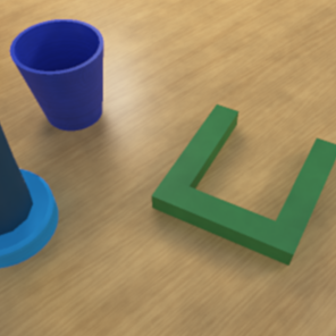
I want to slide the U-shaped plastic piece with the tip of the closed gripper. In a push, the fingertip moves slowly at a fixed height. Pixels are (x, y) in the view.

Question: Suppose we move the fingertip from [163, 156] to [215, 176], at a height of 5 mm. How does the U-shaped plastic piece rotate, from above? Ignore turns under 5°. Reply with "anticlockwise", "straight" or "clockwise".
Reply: straight
